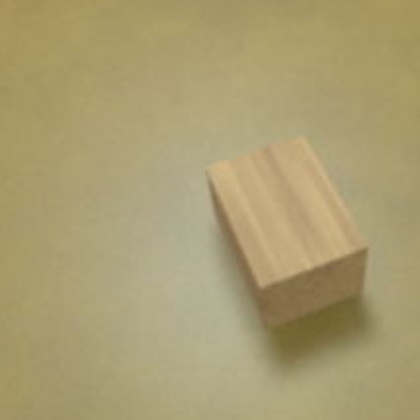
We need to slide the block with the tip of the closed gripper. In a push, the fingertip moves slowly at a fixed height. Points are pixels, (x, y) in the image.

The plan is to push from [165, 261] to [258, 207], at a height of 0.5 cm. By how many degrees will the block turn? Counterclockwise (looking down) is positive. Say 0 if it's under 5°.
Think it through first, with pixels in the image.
In the image, it goes mostly right.
The center of mass is at [284, 229]. Projected to the push's height, it's at [285, 240].
The push's line passes above the center of mass.
Pushing right, above the center of mass, turns it clockwise.
Answer: -34
